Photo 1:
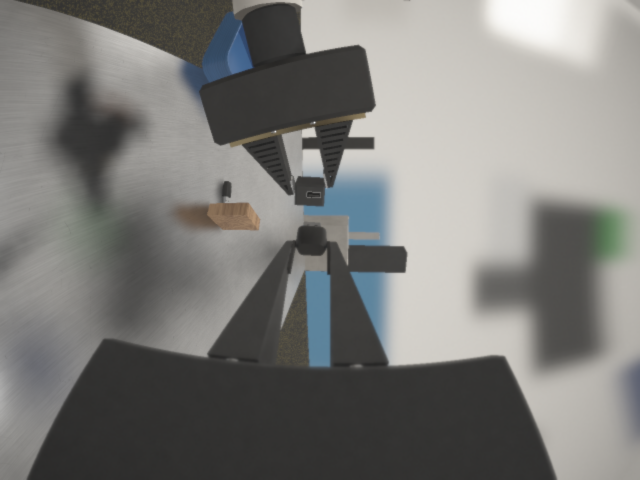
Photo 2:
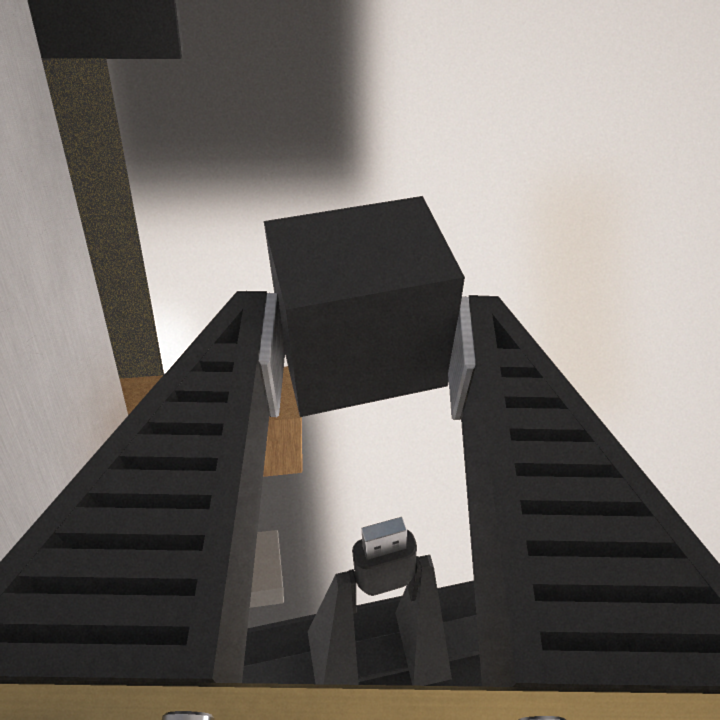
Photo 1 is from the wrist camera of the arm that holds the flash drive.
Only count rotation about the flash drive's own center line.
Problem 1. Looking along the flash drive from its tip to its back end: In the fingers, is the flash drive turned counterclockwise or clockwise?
counterclockwise
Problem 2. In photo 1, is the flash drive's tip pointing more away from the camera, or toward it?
away
